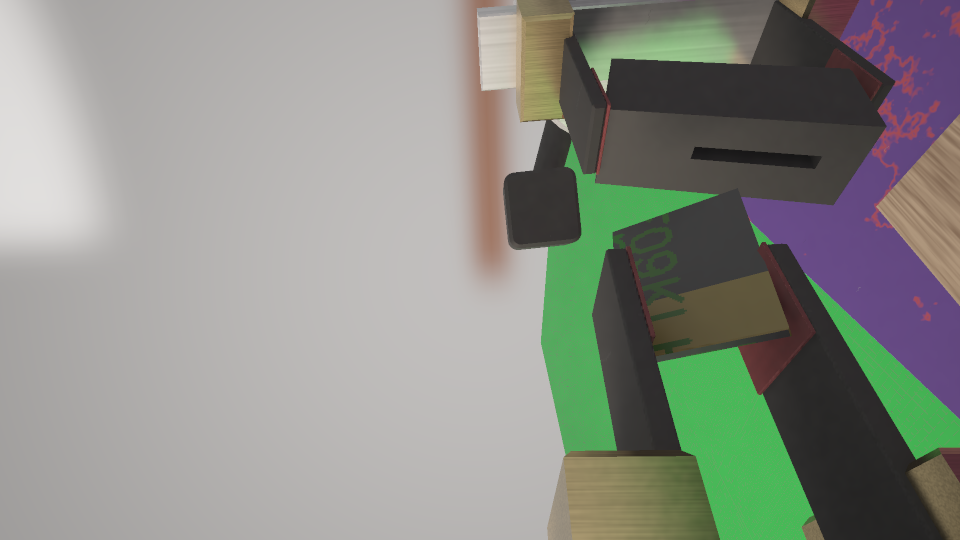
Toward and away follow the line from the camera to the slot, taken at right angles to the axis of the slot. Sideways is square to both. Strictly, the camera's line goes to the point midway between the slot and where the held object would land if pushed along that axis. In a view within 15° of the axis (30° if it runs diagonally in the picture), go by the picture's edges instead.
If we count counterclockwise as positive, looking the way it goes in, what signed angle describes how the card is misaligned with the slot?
32°
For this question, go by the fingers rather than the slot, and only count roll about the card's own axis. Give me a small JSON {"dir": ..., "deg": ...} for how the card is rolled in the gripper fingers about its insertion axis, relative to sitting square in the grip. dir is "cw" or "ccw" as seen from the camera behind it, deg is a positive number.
{"dir": "ccw", "deg": 32}
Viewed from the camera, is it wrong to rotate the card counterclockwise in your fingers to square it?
Yes
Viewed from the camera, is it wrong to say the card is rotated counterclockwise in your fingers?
No
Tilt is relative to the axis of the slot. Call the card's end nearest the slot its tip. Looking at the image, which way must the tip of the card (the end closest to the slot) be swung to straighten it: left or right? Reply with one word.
right
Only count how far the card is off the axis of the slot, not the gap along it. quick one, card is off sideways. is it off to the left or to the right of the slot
to the left
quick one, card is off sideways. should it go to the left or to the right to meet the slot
to the right
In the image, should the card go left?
No
